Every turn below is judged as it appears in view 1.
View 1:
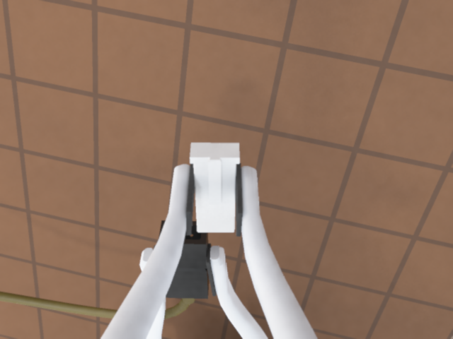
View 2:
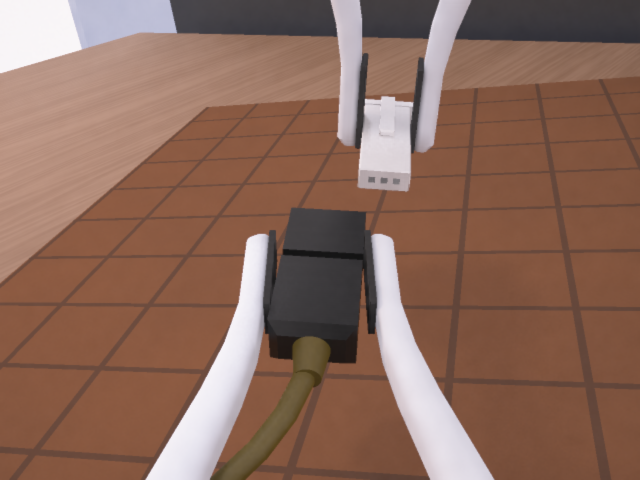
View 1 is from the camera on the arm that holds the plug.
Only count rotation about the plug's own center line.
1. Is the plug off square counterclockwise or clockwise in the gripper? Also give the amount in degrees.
0°
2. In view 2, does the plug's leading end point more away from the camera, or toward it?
toward
